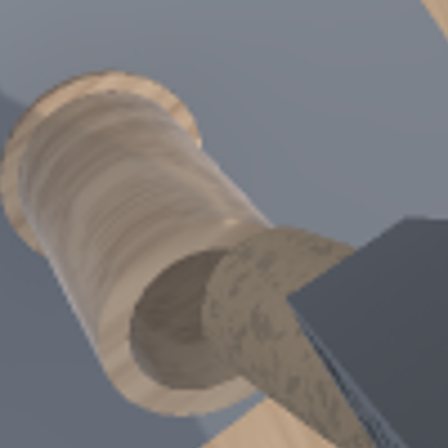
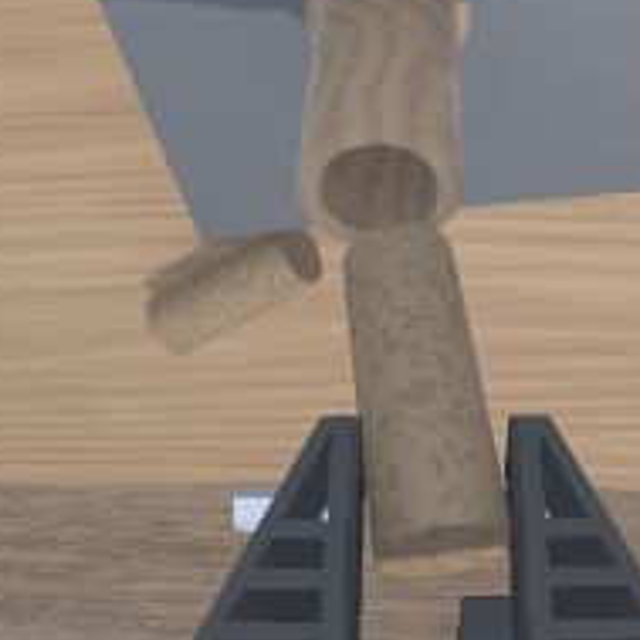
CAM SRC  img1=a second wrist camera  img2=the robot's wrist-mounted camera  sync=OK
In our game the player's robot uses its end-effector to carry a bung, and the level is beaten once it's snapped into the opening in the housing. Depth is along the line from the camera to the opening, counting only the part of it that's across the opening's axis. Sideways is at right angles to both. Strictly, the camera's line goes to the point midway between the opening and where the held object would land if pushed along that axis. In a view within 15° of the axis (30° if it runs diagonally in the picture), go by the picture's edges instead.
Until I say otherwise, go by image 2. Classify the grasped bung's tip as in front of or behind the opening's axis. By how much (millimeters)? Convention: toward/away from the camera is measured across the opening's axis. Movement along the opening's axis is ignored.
6 mm behind

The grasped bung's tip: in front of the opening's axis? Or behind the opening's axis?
behind

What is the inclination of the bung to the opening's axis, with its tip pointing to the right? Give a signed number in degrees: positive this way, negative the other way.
-9

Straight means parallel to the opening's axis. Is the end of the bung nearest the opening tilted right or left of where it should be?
left

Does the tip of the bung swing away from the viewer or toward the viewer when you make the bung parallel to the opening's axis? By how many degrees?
9 degrees away

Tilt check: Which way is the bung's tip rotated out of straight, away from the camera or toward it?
The tip is rotated 9° toward the camera.
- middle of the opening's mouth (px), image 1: [207, 321]
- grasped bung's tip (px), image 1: [273, 301]
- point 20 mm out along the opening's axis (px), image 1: [279, 424]
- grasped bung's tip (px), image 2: [397, 259]
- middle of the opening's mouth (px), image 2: [378, 190]
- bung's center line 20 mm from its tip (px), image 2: [419, 396]
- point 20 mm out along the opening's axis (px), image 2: [373, 306]
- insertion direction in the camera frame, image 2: [-0.02, -0.85, 0.53]
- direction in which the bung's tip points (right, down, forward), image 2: [-0.16, -0.91, 0.38]
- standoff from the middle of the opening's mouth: 7 mm
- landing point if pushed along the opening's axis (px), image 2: [398, 221]
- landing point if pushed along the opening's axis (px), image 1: [248, 271]
